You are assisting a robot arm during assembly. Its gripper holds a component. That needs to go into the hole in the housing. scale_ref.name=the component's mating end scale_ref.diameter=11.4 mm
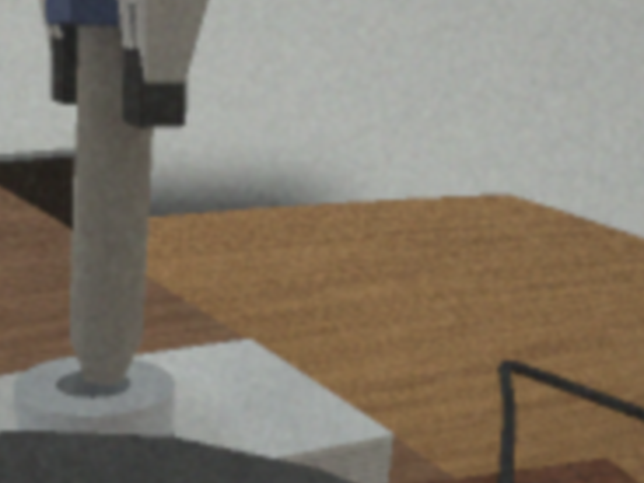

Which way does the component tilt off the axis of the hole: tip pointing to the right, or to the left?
Left
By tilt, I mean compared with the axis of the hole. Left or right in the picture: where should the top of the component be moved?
Left
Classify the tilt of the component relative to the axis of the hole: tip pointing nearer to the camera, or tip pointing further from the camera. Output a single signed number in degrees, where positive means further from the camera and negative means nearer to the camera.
-1.8
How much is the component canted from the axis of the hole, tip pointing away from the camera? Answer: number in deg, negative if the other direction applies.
-1.8
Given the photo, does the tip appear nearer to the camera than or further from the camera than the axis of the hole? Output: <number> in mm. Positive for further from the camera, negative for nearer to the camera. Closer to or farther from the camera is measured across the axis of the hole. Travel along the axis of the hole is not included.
-2.6
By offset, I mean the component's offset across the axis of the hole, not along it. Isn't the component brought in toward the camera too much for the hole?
Yes
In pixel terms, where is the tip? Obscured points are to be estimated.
(103, 377)
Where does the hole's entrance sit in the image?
(93, 383)
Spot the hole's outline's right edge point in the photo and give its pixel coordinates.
(131, 382)
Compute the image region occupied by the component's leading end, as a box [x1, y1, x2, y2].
[83, 370, 124, 384]
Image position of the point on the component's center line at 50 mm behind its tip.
(117, 55)
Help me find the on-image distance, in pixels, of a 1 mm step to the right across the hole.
6.2
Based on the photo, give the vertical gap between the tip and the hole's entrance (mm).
2.0 mm
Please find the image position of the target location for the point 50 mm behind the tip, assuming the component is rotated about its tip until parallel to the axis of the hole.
(95, 55)
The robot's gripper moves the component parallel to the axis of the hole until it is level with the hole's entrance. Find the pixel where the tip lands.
(104, 389)
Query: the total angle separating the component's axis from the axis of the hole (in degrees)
4.1 degrees
